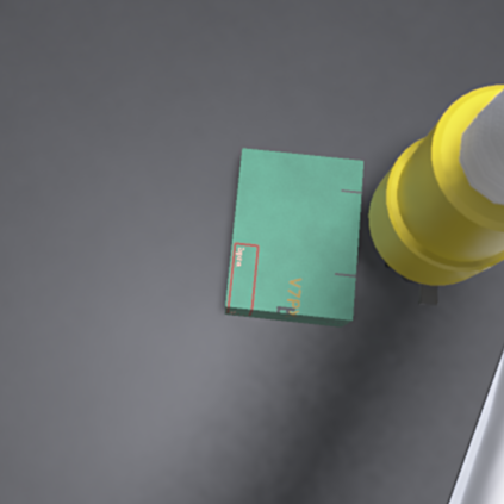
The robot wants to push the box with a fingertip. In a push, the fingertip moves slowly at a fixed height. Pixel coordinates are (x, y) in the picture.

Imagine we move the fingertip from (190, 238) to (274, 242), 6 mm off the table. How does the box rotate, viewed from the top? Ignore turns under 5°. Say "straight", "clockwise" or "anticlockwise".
straight
